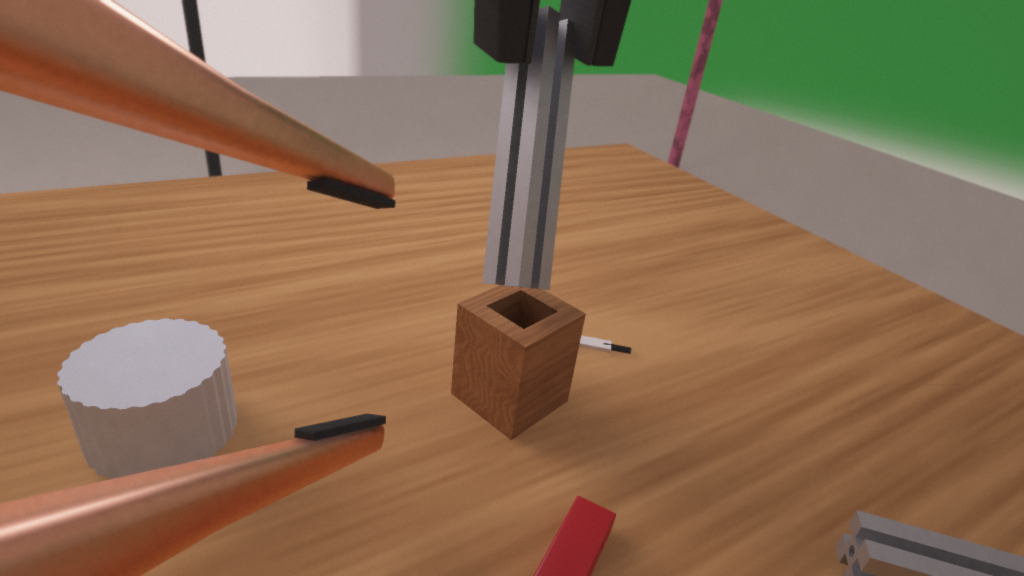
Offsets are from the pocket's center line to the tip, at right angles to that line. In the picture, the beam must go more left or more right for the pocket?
More right

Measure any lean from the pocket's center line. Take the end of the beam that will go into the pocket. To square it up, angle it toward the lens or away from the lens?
Away from the lens

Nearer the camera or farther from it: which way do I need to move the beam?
Nearer the camera.
